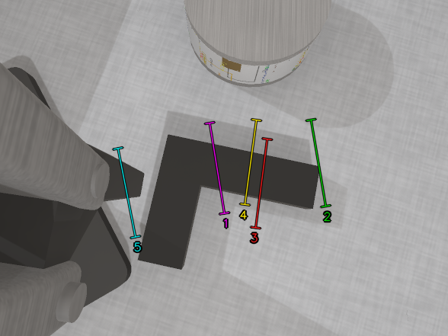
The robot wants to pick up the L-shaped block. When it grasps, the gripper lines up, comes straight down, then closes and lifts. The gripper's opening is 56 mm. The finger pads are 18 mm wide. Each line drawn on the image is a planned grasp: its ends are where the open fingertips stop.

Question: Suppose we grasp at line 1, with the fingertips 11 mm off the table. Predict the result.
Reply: It's held firmly, and lifts cleanly.
